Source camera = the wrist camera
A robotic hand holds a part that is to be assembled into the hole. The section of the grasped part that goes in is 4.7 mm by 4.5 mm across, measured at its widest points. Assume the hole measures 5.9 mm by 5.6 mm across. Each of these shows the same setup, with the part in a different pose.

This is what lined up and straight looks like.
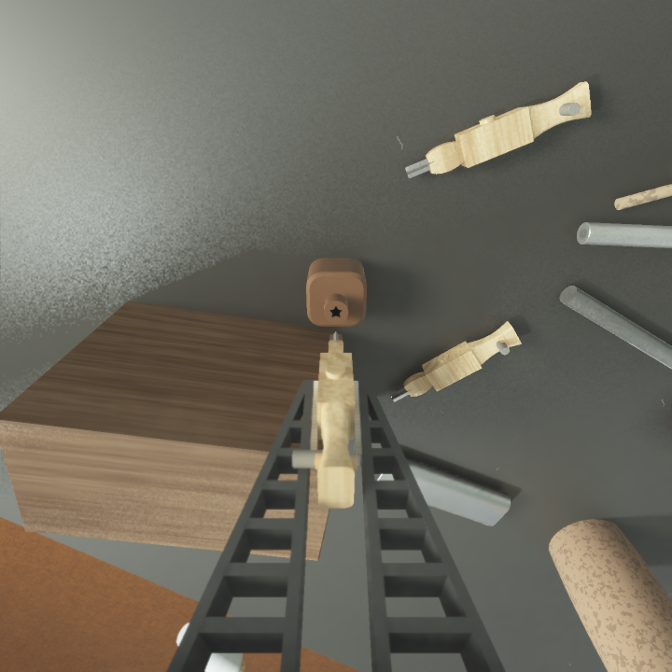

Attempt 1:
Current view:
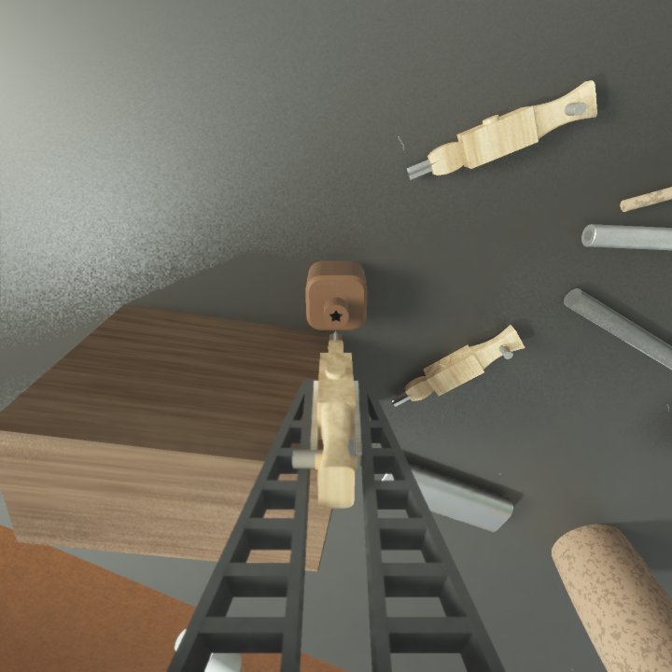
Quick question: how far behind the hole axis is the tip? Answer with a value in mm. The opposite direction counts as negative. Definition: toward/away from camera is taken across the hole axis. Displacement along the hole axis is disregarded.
0
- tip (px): (335, 336)
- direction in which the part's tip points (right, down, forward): [0.00, -0.47, 0.88]

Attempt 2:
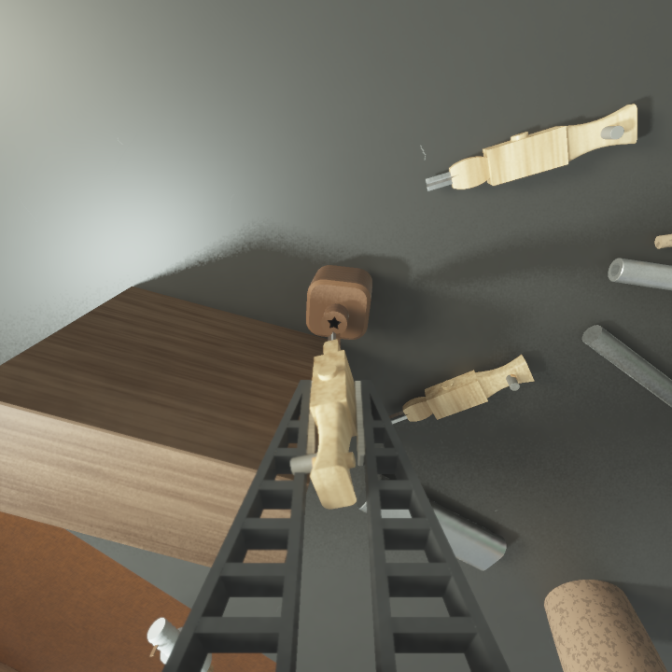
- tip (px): (334, 336)
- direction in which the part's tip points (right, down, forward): [0.00, -0.47, 0.88]

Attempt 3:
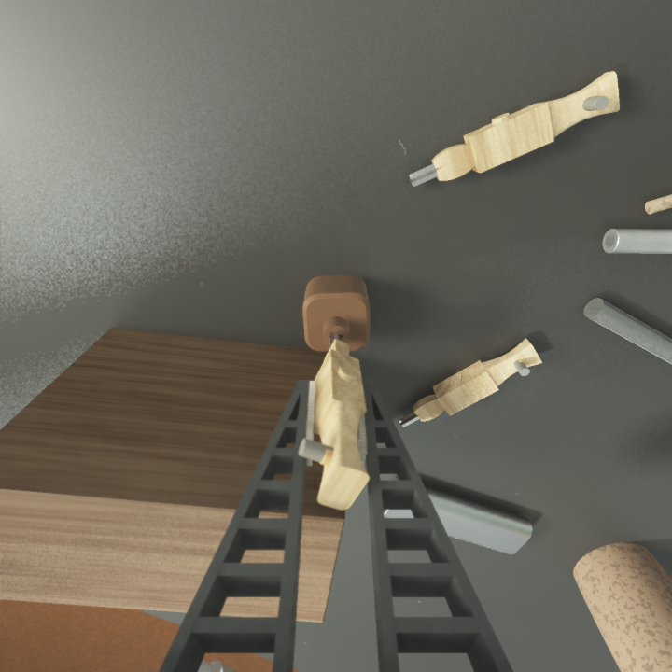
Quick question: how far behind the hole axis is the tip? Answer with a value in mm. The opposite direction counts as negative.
-2
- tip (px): (334, 335)
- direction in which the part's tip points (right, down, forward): [-0.03, -0.47, 0.88]
